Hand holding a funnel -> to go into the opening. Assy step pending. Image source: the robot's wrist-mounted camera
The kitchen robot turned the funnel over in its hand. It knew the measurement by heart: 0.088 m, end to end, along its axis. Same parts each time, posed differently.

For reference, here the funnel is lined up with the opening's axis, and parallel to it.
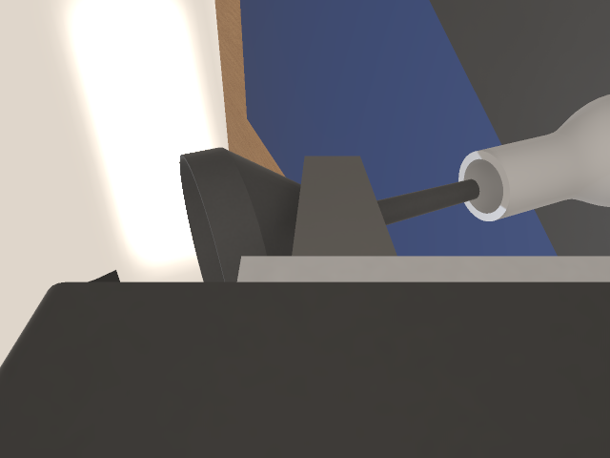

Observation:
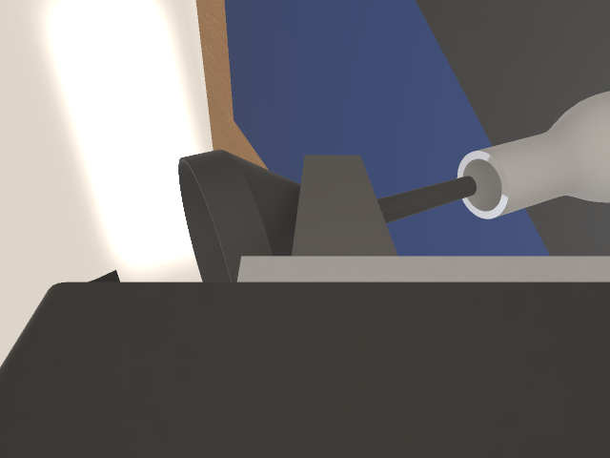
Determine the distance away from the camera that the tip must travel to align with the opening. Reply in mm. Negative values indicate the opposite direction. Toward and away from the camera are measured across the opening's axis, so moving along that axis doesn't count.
3
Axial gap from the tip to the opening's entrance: 7 mm

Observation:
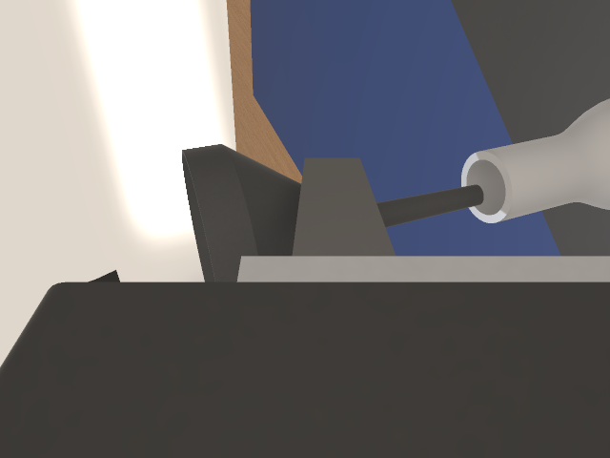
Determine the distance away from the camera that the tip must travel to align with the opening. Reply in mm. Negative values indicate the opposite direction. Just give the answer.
0
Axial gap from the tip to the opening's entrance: 3 mm

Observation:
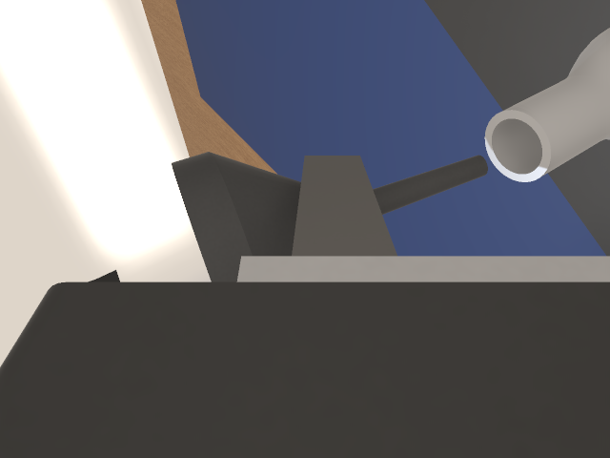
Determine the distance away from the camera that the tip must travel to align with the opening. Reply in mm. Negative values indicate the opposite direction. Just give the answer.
-4
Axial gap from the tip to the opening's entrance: 11 mm
